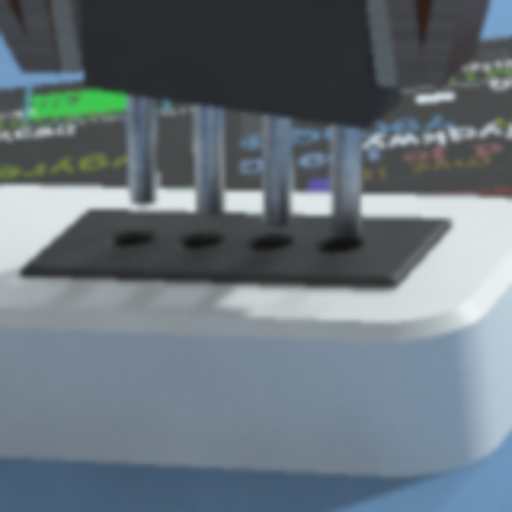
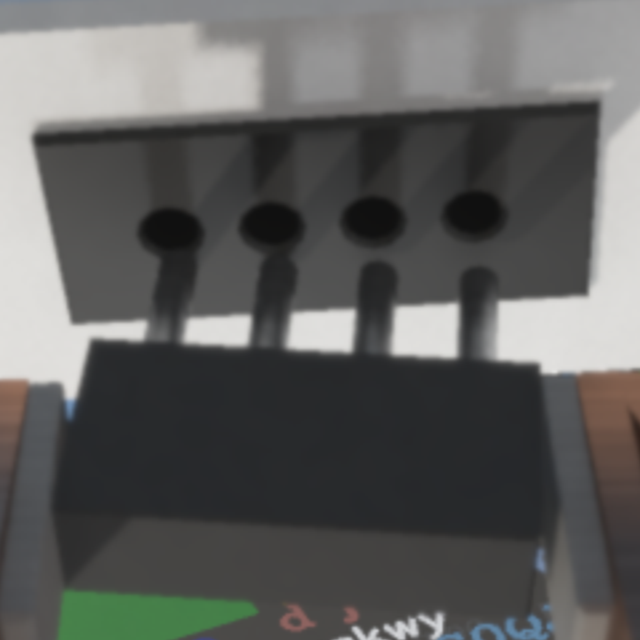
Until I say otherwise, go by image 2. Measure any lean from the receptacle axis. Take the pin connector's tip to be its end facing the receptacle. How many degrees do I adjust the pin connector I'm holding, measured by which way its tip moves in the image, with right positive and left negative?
-5.7°
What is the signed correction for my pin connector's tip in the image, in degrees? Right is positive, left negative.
-5.7°
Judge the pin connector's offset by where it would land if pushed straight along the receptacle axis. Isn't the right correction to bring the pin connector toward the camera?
Yes
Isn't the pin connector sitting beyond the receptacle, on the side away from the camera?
Yes
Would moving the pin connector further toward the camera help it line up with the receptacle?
Yes
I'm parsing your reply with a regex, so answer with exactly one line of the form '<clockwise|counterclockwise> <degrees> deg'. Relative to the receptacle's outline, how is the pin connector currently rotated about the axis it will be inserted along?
clockwise 3.2 deg
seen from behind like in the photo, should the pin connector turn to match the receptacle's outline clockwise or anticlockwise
anticlockwise
